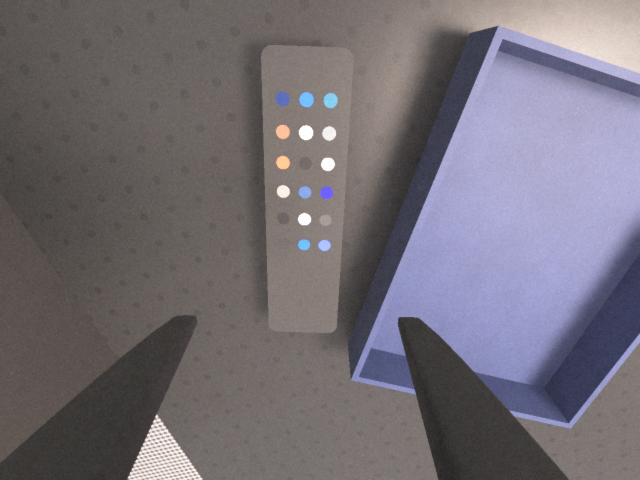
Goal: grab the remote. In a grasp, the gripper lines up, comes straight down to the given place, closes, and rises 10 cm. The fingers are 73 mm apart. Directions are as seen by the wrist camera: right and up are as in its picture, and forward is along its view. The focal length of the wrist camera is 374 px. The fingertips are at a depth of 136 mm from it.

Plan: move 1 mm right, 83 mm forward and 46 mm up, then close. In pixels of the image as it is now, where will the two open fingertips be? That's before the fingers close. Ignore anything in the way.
(244, 209) and (369, 210)

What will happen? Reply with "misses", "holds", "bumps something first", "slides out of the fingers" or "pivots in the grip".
holds

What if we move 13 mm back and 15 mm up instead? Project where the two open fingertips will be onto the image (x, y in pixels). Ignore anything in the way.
(184, 282) and (405, 283)

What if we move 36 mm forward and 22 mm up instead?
(223, 255) and (381, 256)

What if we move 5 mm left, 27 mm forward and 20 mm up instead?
(204, 261) and (372, 262)

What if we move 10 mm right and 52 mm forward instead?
(251, 297) and (396, 298)
